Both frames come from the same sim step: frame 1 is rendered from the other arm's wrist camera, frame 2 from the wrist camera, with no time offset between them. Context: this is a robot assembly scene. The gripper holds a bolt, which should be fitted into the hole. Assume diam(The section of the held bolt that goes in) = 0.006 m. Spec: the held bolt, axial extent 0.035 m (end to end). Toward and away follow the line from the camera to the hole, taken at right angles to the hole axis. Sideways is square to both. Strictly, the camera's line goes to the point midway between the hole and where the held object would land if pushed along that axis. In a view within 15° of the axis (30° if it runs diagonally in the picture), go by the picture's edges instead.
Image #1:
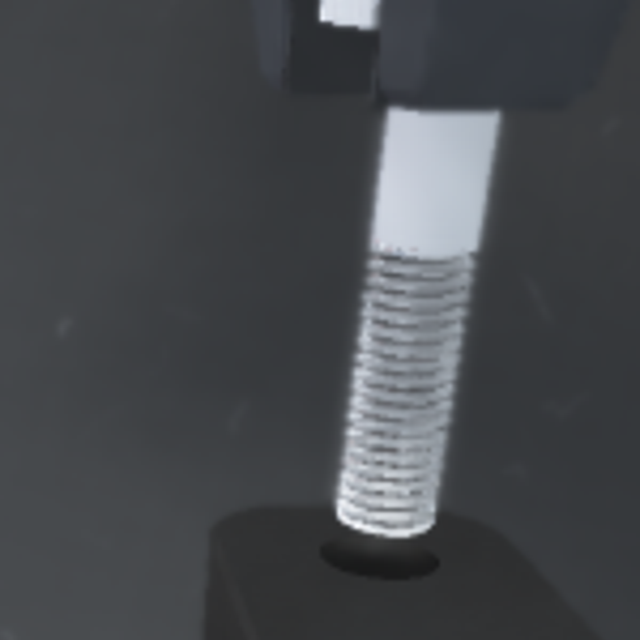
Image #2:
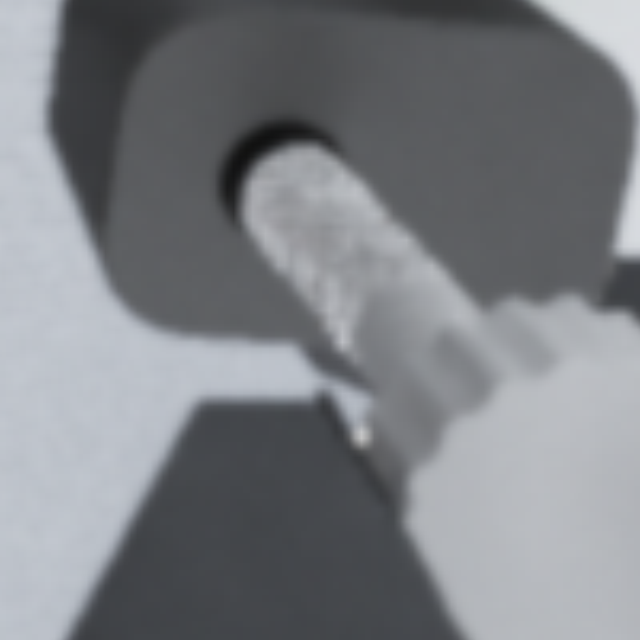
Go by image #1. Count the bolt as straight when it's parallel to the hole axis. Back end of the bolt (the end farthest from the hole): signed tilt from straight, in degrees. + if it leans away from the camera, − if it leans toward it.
-3.1°
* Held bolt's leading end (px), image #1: (383, 518)
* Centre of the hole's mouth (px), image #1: (378, 557)
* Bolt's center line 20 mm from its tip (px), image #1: (430, 199)
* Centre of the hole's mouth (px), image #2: (282, 180)
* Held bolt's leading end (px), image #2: (295, 198)
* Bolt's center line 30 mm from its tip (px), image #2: (525, 464)
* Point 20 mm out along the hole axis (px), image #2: (388, 333)
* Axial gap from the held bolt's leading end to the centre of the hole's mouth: 2.7 mm
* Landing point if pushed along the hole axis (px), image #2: (283, 180)
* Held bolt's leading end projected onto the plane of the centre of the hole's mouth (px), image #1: (379, 557)
